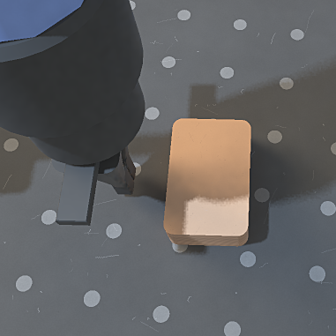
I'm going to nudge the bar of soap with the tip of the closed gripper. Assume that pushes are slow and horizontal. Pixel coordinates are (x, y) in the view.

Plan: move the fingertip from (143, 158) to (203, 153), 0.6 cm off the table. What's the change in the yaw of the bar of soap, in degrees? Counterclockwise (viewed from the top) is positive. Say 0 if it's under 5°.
-22
